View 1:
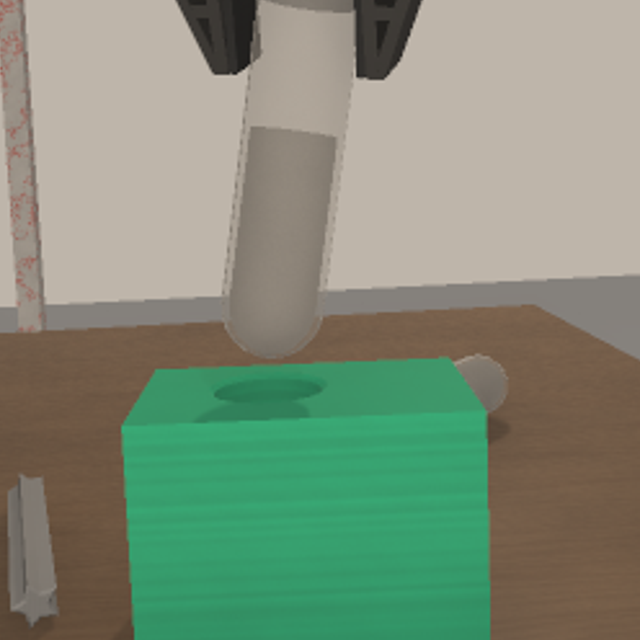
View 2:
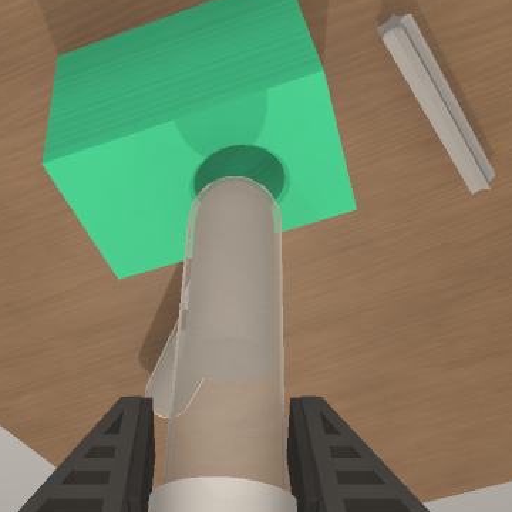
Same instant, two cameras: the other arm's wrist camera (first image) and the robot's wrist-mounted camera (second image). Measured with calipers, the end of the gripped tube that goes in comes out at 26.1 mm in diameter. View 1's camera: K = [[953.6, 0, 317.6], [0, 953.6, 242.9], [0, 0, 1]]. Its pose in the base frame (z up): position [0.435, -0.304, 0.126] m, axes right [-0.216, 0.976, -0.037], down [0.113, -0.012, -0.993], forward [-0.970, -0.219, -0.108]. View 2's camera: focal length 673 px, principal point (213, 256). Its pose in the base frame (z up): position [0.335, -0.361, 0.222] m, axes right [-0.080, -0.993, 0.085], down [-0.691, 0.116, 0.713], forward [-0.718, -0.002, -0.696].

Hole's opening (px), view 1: (267, 386)
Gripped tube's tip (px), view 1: (266, 356)
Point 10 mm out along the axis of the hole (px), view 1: (266, 349)
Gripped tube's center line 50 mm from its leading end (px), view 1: (290, 160)
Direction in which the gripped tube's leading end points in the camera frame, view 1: [-0.12, 0.99, 0.04]
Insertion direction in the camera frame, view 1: [0.04, 0.99, 0.11]
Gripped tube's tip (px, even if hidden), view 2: (235, 189)
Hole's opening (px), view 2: (240, 185)
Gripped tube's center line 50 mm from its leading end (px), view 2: (230, 336)
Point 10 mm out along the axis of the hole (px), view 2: (243, 207)
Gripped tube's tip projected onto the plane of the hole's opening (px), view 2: (232, 168)
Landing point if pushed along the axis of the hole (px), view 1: (268, 393)
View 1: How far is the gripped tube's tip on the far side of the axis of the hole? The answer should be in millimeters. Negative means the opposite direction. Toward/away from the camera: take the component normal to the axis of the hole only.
-7
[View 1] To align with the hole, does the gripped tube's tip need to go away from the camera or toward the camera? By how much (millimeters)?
Away, 7 mm
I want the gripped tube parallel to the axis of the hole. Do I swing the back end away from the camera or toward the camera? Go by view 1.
Toward
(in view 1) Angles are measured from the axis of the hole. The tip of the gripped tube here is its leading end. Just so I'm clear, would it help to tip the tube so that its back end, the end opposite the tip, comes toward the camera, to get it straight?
Yes
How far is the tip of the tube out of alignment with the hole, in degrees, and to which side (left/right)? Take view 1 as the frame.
9 degrees, left
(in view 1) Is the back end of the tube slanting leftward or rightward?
It slants rightward.
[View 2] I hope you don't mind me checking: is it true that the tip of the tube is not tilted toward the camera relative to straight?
No
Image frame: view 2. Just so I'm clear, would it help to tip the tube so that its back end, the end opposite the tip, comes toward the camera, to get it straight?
Yes
